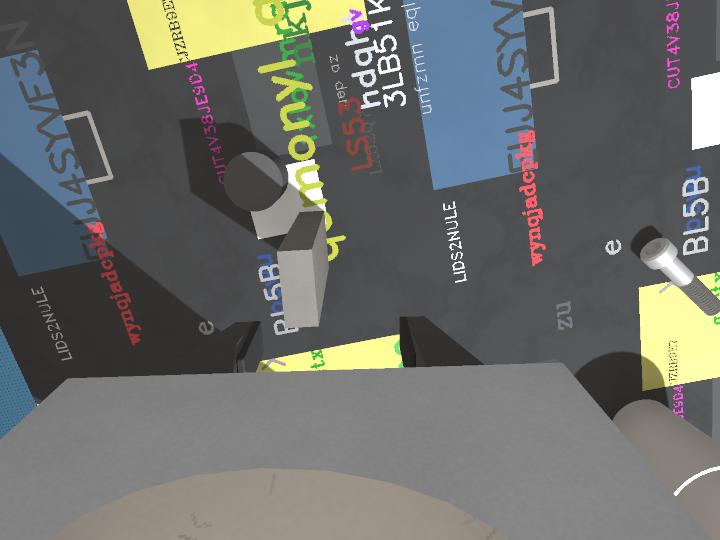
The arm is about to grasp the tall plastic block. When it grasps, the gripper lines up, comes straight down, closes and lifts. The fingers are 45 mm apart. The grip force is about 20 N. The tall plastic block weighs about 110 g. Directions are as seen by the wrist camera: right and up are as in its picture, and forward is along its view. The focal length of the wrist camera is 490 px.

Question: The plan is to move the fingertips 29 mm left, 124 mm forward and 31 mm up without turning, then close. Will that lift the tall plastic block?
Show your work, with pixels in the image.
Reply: Open fingertips: [255, 253] and [333, 251]
Their height above the table: 120 mm
Way in: clear.
The fingers overlap it by 3 mm from their tips.
Width at the pads: 19 mm
Once gripped, the pads press on it head-on.
Weight: about 110 g
Center of mass: [307, 260], 21 mm horizontally from the middle of where it's gripped
The pads can hold that.
Answer: Yes

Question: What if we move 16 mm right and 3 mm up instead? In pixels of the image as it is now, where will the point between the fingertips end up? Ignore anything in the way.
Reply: [379, 325]

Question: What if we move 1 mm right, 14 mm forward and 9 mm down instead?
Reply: [337, 354]
